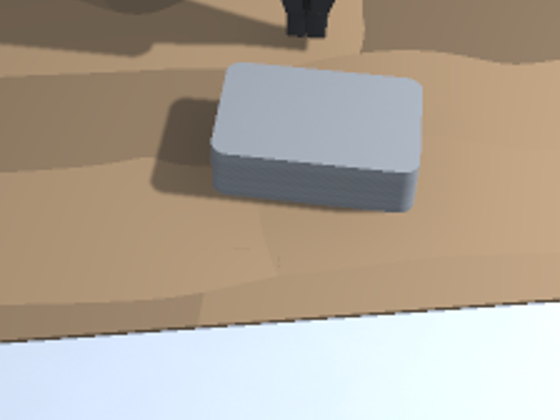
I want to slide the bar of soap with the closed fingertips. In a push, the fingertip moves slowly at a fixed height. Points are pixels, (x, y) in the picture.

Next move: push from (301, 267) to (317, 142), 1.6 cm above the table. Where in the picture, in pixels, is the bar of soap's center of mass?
(318, 135)

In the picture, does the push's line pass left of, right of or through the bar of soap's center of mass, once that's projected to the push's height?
Through it

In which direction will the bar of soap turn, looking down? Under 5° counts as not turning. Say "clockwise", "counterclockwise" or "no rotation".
no rotation
